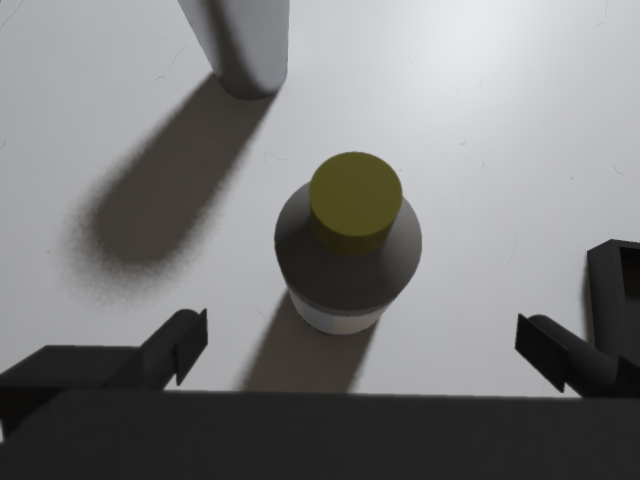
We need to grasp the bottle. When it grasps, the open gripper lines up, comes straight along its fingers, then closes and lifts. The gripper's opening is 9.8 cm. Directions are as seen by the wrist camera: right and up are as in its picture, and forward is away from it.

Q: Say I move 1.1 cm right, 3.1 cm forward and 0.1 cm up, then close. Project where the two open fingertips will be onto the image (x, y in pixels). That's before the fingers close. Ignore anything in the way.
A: (257, 307) and (505, 311)

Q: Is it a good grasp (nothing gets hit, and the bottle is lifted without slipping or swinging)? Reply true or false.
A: false
